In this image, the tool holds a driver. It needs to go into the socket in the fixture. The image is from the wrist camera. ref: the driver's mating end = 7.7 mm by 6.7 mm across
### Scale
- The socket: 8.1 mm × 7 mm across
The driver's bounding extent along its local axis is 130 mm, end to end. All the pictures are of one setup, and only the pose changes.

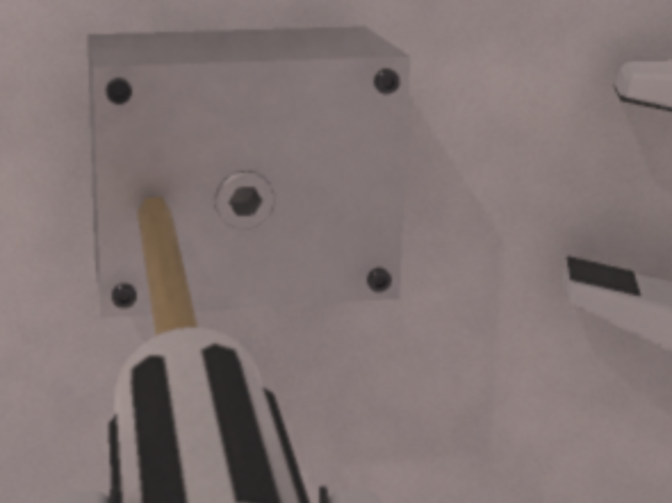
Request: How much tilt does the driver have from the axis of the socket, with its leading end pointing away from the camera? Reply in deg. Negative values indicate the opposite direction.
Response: -1

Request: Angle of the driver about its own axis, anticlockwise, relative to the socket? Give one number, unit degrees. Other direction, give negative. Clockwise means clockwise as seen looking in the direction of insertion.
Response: 0

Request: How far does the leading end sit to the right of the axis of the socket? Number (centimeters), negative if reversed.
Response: -2.02

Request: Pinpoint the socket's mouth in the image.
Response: (245, 201)

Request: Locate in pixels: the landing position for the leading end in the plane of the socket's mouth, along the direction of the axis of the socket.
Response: (153, 210)

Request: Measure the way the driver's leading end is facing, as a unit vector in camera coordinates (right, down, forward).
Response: [-0.12, -0.28, 0.95]

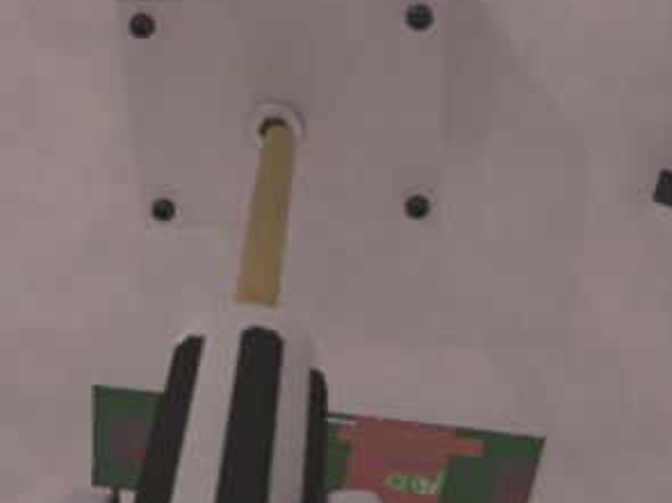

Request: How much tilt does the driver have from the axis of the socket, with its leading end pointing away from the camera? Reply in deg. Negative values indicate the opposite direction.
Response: +3

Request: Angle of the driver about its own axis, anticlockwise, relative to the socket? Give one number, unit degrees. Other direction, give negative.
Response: +4

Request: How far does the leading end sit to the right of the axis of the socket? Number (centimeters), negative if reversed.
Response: +0.13

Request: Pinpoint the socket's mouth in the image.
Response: (274, 131)

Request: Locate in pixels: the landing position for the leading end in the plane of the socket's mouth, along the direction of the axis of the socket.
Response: (281, 118)

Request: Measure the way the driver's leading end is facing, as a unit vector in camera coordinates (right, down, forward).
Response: [0.11, -0.42, 0.90]

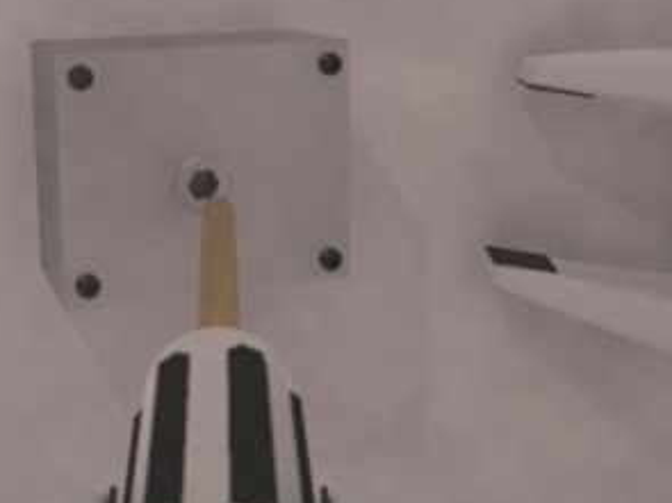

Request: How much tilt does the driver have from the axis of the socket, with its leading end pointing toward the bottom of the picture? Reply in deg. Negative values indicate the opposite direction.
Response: -8

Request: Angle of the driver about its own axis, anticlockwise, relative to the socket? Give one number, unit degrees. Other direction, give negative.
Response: 0

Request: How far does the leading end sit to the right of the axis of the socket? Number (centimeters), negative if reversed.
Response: +0.03

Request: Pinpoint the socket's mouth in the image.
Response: (204, 184)

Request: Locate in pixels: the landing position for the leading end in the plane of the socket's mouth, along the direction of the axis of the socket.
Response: (205, 198)

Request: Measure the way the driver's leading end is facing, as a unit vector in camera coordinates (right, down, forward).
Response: [0.00, -0.28, 0.96]

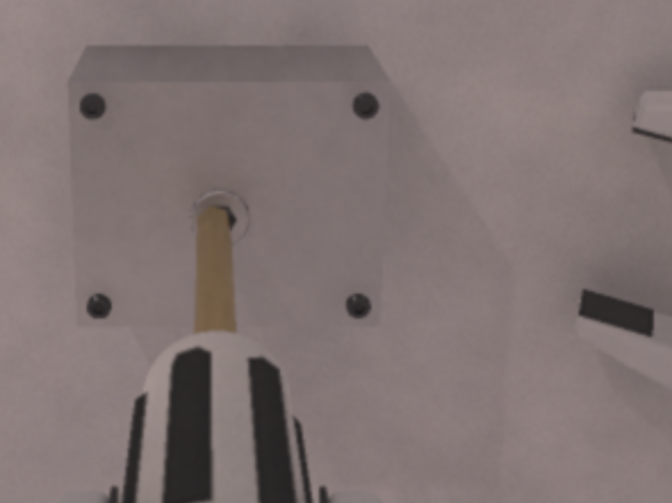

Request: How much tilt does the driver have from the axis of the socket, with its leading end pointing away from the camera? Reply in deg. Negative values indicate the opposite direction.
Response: +1

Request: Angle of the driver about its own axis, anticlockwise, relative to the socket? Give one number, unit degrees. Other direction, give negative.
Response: -18

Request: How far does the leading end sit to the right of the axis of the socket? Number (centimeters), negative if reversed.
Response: -0.14

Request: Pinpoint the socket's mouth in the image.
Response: (219, 220)

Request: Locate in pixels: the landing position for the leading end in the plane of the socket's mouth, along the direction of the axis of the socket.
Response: (213, 219)

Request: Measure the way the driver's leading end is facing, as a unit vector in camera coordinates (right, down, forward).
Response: [-0.01, -0.26, 0.97]

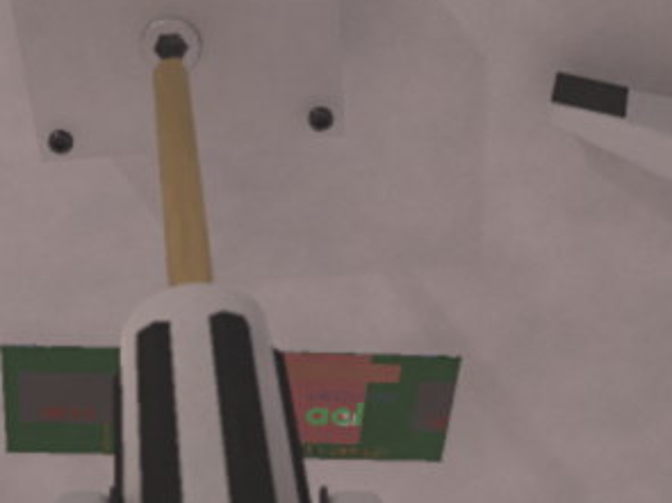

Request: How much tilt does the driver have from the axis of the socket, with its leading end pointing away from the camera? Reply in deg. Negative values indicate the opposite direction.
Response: -5

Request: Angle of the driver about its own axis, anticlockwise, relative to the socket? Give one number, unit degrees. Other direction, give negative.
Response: -5

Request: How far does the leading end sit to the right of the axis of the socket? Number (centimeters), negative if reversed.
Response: 0.00

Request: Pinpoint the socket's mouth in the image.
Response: (170, 48)

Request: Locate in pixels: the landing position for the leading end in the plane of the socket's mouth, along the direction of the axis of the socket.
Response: (171, 48)

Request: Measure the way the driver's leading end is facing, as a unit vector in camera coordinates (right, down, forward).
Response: [-0.09, -0.55, 0.83]

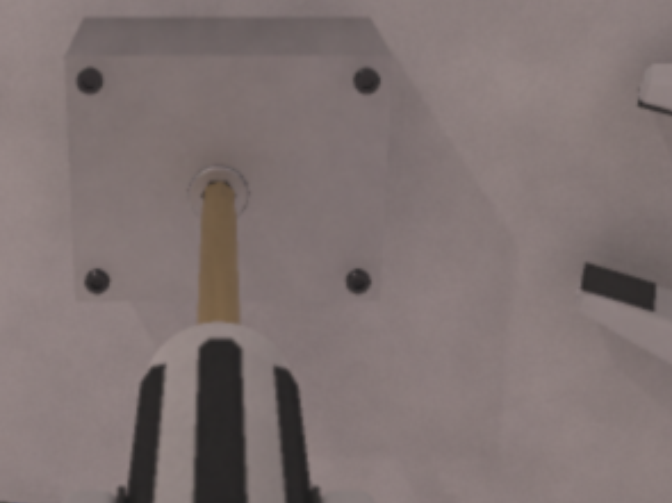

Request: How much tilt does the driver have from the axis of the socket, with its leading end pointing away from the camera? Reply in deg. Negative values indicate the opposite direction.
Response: 0

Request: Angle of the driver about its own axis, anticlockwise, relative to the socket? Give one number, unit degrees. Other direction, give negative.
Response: +21

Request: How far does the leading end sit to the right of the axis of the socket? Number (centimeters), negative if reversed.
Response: 0.00

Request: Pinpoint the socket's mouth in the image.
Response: (218, 195)

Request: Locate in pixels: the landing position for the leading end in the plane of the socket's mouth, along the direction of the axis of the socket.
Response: (218, 195)

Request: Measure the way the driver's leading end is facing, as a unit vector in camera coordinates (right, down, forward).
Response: [0.00, -0.31, 0.95]

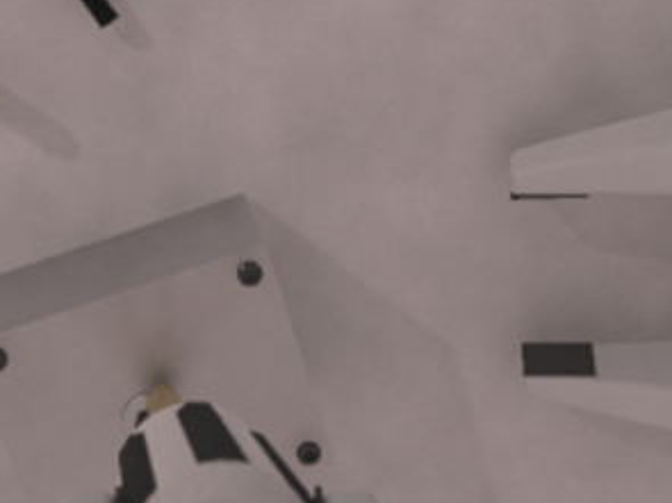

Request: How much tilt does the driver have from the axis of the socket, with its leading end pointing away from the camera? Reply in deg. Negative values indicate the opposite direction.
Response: +19

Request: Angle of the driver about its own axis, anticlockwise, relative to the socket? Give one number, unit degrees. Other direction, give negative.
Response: +2

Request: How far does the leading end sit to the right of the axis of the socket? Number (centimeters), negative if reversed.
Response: +0.31

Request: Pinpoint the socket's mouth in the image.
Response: (151, 421)

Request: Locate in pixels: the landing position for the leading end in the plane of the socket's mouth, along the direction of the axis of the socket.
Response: (161, 396)

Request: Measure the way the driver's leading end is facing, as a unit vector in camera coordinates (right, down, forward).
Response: [-0.11, 0.10, 0.99]
